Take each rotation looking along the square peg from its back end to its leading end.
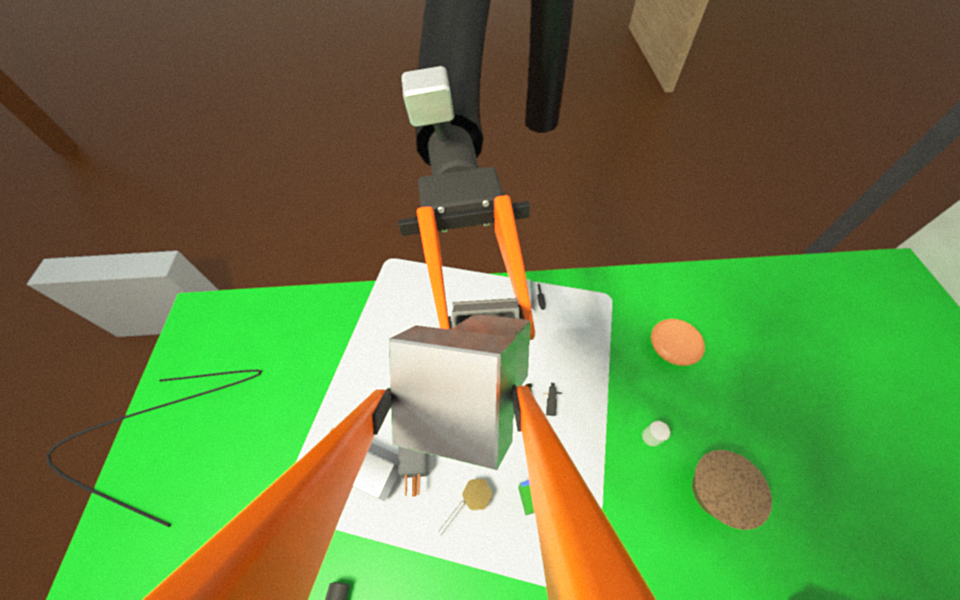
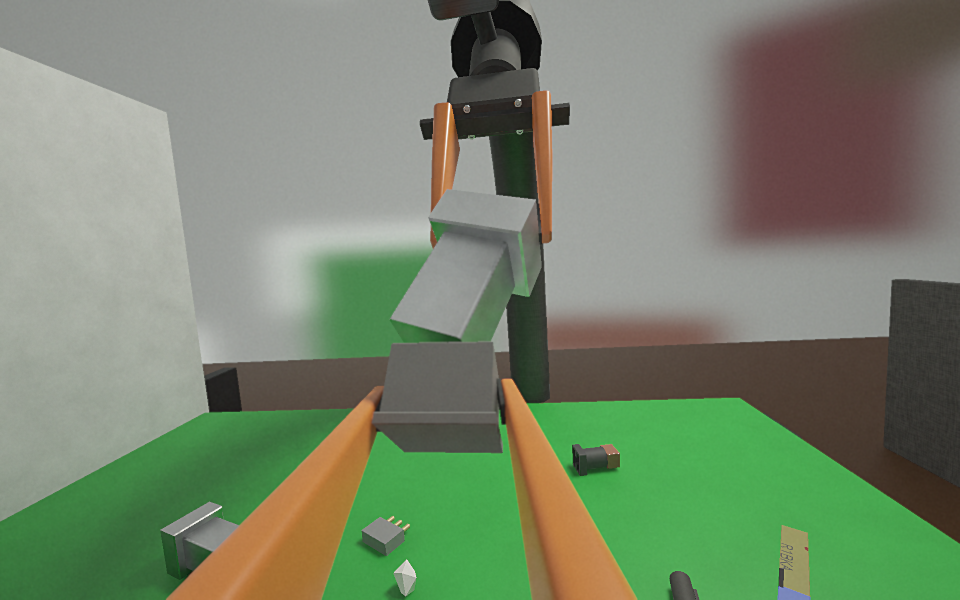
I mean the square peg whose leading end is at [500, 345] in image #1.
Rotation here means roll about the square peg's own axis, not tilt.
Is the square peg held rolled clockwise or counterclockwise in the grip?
clockwise

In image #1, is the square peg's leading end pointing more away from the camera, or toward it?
away
